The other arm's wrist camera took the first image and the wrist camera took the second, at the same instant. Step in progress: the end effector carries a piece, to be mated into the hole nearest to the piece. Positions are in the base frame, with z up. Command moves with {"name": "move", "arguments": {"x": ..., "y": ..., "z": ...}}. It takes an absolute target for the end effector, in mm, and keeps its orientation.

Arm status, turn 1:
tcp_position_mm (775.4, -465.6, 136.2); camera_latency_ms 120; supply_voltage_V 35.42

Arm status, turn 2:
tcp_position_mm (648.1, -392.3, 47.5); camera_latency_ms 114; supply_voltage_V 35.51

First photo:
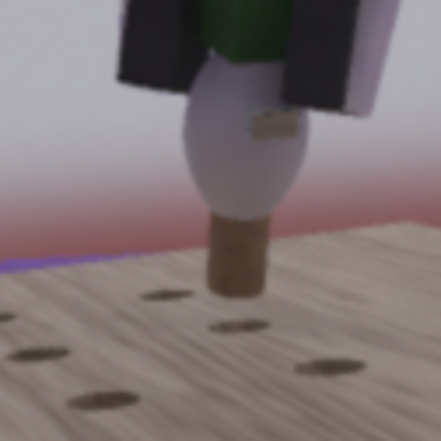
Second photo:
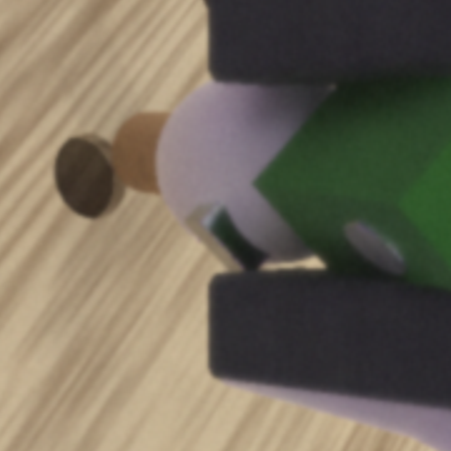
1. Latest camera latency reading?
114 ms

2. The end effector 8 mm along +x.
{"name": "move", "arguments": {"x": 656.1, "y": -392.3, "z": 47.5}}

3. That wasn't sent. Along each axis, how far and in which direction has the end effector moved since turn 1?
(-127.3, 73.3, -88.7)

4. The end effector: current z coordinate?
47.5 mm
